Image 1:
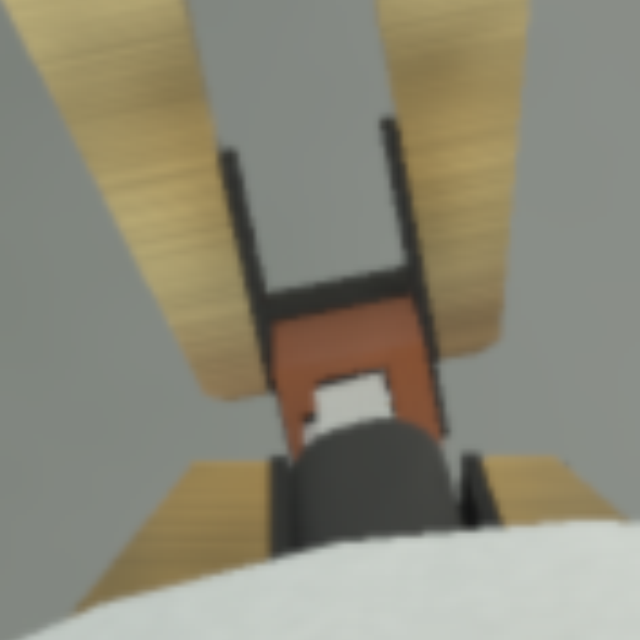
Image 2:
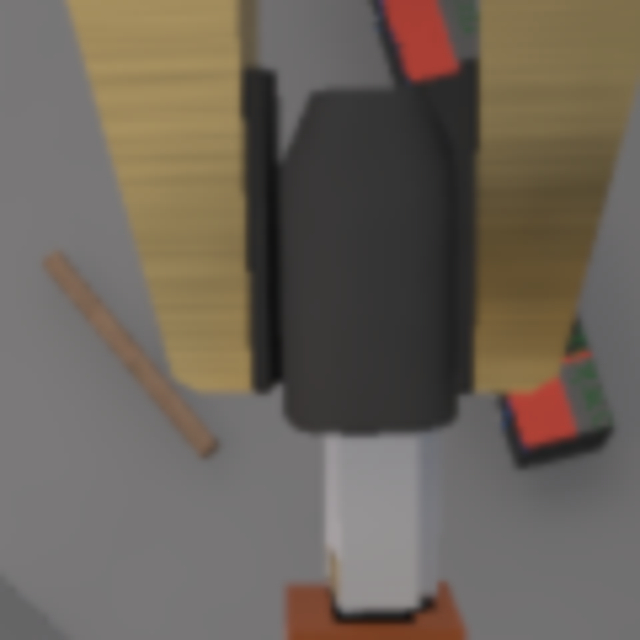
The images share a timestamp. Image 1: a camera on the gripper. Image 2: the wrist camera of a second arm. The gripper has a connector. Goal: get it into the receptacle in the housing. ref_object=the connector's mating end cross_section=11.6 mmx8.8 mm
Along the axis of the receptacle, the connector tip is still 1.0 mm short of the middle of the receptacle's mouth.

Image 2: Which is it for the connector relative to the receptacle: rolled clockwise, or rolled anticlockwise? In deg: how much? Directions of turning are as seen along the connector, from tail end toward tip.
anticlockwise, 4°
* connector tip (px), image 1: (363, 434)
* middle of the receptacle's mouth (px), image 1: (362, 429)
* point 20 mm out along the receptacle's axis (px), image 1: (373, 509)
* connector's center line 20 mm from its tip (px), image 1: (375, 515)
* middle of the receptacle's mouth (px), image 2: (370, 604)
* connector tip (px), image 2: (370, 593)
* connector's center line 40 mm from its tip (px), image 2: (368, 104)
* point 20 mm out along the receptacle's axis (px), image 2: (370, 373)
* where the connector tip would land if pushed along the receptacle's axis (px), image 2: (370, 604)
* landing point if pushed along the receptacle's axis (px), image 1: (362, 430)
